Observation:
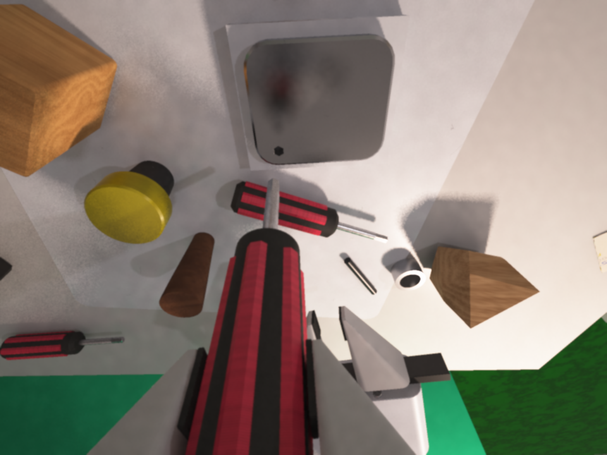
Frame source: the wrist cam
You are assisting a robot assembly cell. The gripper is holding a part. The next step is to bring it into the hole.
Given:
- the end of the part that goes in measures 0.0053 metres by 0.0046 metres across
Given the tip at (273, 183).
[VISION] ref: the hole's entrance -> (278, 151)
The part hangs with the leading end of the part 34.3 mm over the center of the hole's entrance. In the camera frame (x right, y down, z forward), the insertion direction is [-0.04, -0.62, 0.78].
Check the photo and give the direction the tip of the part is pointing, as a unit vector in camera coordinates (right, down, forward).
[-0.04, -0.62, 0.78]
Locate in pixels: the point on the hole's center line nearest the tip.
(276, 183)
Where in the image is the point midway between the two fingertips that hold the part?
(258, 355)
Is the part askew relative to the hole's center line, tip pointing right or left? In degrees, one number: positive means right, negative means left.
0.0
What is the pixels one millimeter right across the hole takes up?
1.9
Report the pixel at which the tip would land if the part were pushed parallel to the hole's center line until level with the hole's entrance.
(276, 150)
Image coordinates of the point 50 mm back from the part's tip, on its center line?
(266, 266)
